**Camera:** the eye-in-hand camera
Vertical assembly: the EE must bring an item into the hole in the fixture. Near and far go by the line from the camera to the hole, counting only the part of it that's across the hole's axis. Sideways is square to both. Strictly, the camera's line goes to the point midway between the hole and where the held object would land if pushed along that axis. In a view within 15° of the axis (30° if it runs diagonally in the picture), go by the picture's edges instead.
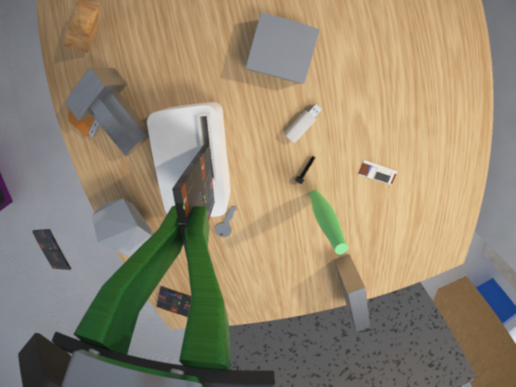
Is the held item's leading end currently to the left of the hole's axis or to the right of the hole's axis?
right
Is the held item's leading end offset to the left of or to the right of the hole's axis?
right
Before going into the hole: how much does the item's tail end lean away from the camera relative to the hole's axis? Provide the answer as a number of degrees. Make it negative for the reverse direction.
+2.0
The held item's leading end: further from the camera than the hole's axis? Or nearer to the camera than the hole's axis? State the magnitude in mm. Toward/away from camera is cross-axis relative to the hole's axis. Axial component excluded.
further, 19.5 mm
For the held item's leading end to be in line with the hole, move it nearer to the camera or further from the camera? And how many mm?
nearer, 19.5 mm
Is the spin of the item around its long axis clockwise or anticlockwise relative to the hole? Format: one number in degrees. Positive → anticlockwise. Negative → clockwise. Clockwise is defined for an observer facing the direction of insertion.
-2.8
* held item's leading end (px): (209, 174)
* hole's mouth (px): (206, 148)
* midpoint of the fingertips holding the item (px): (190, 218)
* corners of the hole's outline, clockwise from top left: (199, 116), (206, 115), (213, 178), (207, 178)
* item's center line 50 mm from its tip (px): (196, 202)
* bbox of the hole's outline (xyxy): [199, 115, 213, 178]
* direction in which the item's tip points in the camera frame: [-0.01, -0.47, 0.88]
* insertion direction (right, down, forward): [-0.02, -0.44, 0.90]
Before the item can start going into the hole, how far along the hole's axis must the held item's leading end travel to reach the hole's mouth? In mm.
Unclear from this far: about 0 to 14 mm. A closer look would help.
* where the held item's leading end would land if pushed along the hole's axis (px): (209, 174)
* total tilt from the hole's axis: 2.0 degrees
